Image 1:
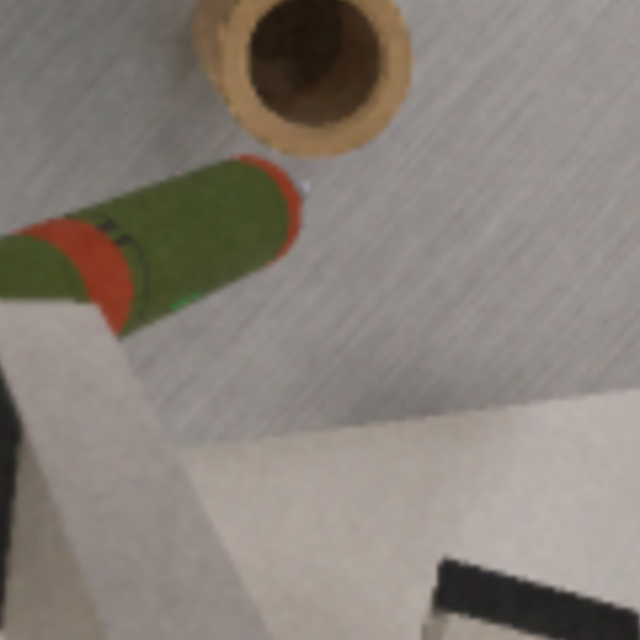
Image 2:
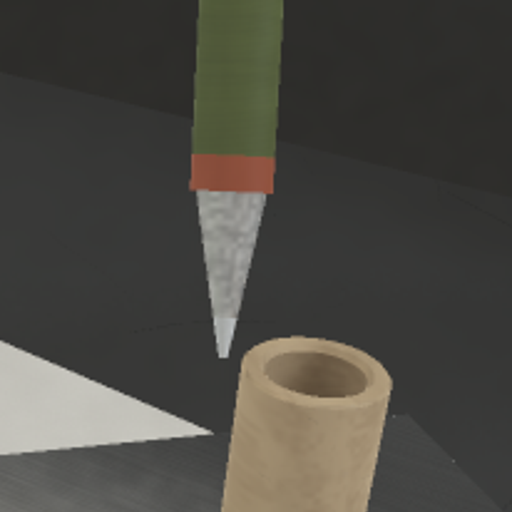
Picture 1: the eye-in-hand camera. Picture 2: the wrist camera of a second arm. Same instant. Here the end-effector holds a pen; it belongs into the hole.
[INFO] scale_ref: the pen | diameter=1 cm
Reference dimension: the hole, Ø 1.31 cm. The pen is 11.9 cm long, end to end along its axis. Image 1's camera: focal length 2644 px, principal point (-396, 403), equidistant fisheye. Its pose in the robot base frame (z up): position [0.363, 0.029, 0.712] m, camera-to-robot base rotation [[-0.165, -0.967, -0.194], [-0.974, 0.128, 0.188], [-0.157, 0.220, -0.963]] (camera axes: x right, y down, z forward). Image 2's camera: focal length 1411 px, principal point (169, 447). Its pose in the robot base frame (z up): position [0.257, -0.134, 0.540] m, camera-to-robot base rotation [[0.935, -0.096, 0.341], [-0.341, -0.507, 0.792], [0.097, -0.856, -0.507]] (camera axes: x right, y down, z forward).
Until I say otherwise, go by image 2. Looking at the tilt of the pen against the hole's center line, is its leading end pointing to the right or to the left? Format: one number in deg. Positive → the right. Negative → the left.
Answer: 5
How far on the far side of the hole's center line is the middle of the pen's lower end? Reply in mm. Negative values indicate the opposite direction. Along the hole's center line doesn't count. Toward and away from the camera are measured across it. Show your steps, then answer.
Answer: Leading end at (223, 357), hole at (316, 369)
Gap along the axis ≈ 1.3 mm
Pushed straight in, it lands at (221, 366)
Its miss has a component of 11.0 px nearer to the camera
Scale that way ≈ 3.61 px/mm
Offset = 11.0 / 3.61 = 3.0 mm
Final answer: -3.0
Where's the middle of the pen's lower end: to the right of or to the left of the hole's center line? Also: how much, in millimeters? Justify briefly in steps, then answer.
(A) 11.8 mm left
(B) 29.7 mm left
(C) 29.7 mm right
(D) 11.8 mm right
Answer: Leading end at (223, 357), hole at (316, 369)
Gap along the axis ≈ 1.3 mm
Pushed straight in, it lands at (221, 366)
Its miss has a component of 94.5 px to the left
Scale that way ≈ 8.01 px/mm
Offset = 94.5 / 8.01 = 11.8 mm
Final answer: A
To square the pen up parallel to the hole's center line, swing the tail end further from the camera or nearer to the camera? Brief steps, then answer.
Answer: If it were straight, the pen would be seen about 63° from end-on
It's seen about 83° from end-on
Its tail end leans 83 - 63 = 20° further from the camera, so its leading end points nearer to the camera
Final answer: Nearer
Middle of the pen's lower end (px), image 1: (304, 188)
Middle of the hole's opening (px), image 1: (315, 60)
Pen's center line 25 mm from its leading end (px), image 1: (232, 218)
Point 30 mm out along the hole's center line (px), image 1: (353, 93)
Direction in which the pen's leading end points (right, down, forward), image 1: [0.49, -0.18, 0.85]
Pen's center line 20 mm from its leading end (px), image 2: (231, 193)
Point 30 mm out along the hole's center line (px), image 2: (356, 138)
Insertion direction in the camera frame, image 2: [-0.10, 0.86, 0.51]
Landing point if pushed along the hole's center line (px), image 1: (302, 186)
